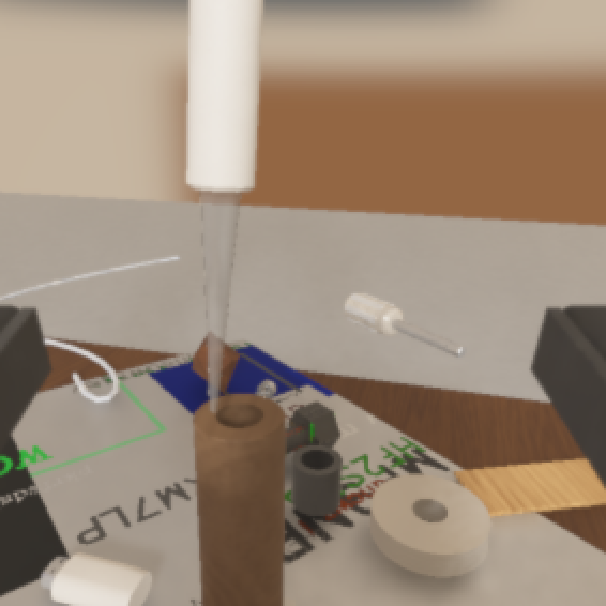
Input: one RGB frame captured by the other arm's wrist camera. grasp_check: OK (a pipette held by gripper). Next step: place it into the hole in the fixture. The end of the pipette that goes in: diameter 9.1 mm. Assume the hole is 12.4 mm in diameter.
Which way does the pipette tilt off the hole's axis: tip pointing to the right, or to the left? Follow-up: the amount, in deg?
Left, 3°
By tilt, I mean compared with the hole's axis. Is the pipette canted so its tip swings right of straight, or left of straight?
Left
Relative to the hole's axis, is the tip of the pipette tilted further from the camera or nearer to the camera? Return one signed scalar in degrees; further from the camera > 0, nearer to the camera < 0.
-2
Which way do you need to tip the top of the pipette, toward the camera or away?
toward
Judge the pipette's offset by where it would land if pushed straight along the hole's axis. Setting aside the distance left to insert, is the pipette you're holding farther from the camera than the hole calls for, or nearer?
Nearer
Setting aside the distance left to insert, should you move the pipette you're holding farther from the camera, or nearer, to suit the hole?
Farther
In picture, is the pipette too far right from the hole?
No
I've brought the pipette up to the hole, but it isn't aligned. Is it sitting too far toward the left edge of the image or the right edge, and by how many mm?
The left edge, 6.5 mm
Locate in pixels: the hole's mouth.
(239, 415)
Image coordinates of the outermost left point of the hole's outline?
(215, 416)
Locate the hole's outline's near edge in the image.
(240, 428)
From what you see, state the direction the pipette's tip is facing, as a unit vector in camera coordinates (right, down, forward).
[-0.07, 0.96, 0.26]
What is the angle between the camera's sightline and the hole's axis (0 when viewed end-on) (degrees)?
60°
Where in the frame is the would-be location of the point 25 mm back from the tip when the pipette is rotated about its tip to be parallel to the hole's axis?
(210, 315)
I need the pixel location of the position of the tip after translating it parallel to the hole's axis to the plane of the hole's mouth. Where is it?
(214, 425)
